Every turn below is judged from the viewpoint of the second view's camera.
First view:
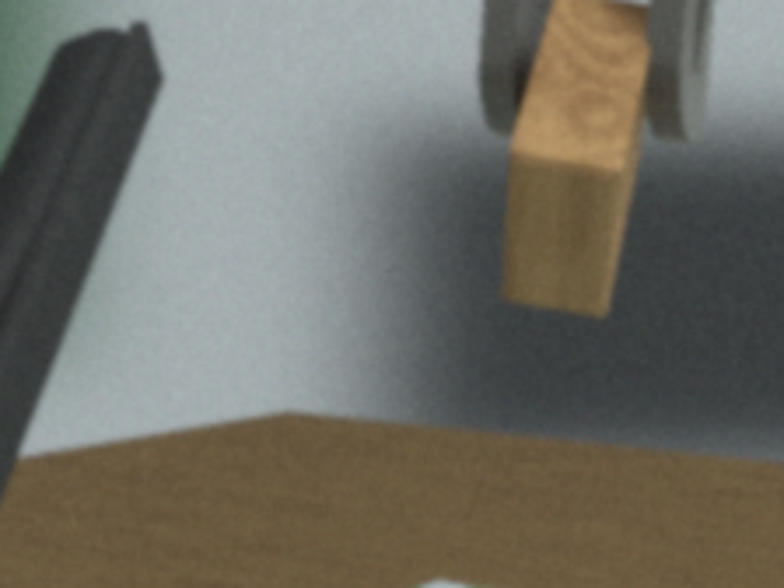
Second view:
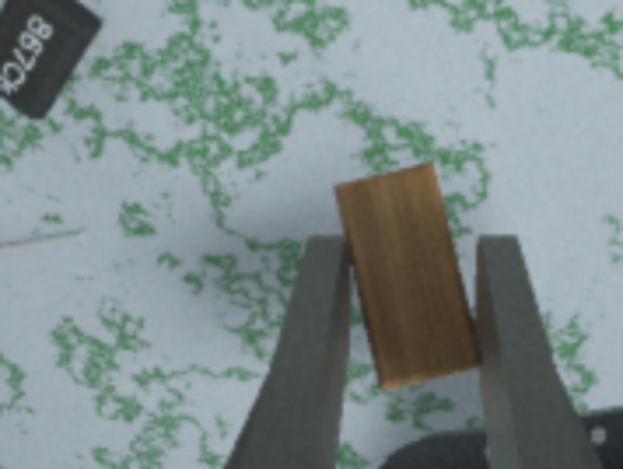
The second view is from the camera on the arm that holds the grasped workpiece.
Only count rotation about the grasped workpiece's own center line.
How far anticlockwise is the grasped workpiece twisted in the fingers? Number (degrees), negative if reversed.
13.4
